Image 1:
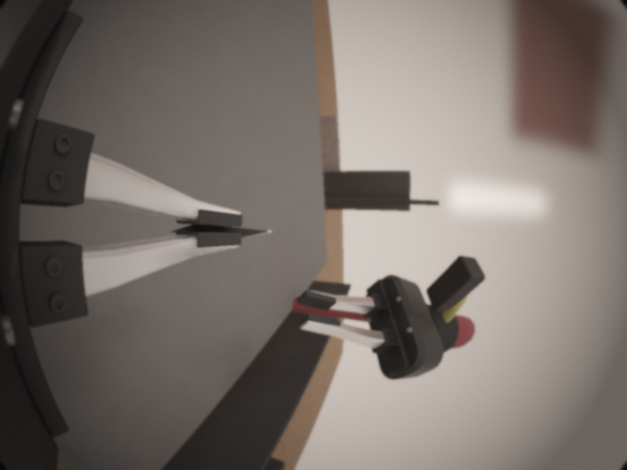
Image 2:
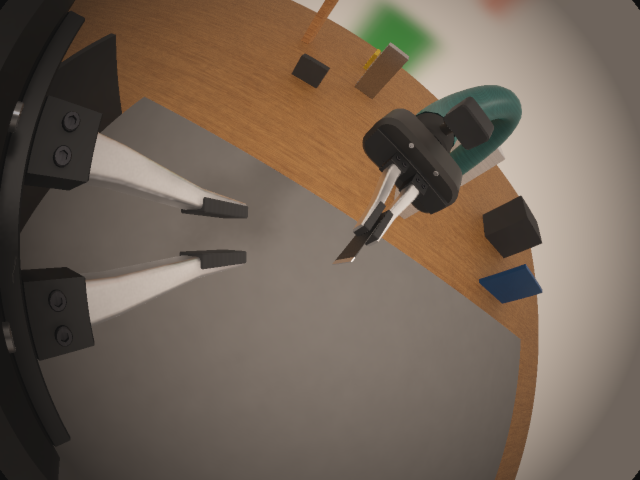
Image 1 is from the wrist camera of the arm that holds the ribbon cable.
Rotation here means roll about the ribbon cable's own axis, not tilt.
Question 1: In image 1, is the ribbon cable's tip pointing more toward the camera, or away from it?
away
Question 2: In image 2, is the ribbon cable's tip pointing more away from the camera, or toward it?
toward
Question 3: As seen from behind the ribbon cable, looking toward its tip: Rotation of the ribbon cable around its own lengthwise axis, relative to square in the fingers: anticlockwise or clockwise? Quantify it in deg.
13° anticlockwise
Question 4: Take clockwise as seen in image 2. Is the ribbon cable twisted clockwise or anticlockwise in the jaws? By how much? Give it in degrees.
13° clockwise
